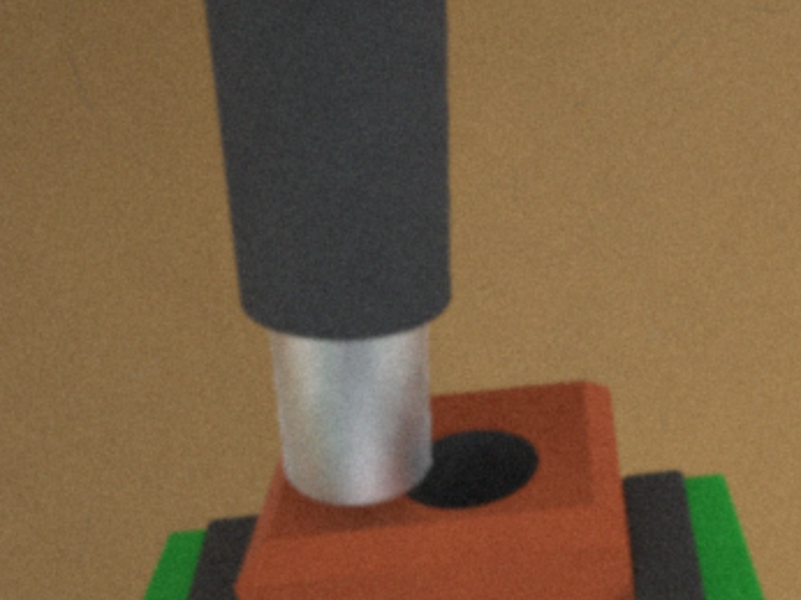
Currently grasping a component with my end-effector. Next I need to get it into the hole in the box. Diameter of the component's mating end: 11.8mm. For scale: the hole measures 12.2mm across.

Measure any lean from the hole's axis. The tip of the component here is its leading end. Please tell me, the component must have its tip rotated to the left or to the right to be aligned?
To the right.
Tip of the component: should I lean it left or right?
Right.
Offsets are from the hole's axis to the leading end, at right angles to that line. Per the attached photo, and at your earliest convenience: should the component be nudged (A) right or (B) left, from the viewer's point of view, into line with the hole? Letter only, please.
A
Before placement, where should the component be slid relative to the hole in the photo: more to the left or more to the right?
It should be slid more to the right.
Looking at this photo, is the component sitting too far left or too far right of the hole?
It's sitting too far left.
